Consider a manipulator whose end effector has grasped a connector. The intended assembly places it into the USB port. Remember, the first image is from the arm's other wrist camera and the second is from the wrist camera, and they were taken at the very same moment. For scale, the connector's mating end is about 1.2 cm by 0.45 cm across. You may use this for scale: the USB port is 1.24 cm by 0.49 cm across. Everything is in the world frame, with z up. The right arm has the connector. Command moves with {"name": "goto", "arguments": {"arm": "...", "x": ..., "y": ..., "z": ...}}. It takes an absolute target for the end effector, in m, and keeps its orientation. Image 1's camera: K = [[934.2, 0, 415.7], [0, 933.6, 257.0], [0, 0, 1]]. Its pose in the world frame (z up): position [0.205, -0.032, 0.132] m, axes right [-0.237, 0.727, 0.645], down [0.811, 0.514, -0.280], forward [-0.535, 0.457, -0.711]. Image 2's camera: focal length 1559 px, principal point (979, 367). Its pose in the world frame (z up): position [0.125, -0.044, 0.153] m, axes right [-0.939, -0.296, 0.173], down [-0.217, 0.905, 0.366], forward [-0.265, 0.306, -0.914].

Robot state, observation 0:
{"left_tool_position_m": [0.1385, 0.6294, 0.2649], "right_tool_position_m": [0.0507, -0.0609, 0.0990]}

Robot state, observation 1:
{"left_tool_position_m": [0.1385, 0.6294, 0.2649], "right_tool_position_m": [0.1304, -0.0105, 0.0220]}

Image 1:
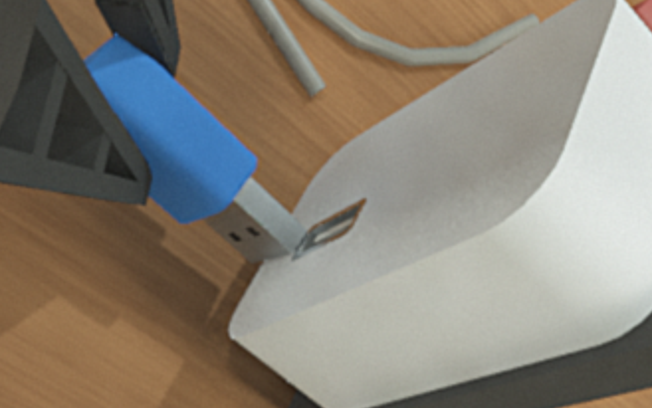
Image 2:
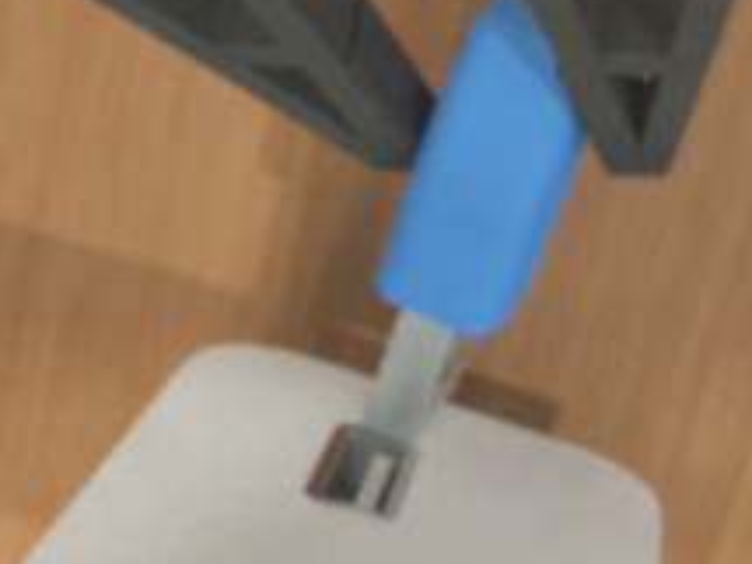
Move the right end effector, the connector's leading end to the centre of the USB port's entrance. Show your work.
Now at [0.1304, -0.0105, 0.0220]
Move by [0.0012, 0.0004, 0.0126]
x: 0.1304 + 0.0012 = 0.1316
y: -0.0105 + 0.0004 = -0.0101
z: 0.0220 + 0.0126 = 0.0346
Answer: {"name": "goto", "arguments": {"arm": "right", "x": 0.1316, "y": -0.0101, "z": 0.0346}}
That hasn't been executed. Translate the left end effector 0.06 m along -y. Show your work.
Now at [0.1385, 0.6294, 0.2649]
Move by [0.0000, -0.0600, 0.0000]
x: 0.1385 + 0.0000 = 0.1385
y: 0.6294 - 0.0600 = 0.5694
z: 0.2649 + 0.0000 = 0.2649
Answer: {"name": "goto", "arguments": {"arm": "left", "x": 0.1385, "y": 0.5694, "z": 0.2649}}
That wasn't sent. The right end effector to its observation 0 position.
{"name": "goto", "arguments": {"arm": "right", "x": 0.0507, "y": -0.0609, "z": 0.0990}}
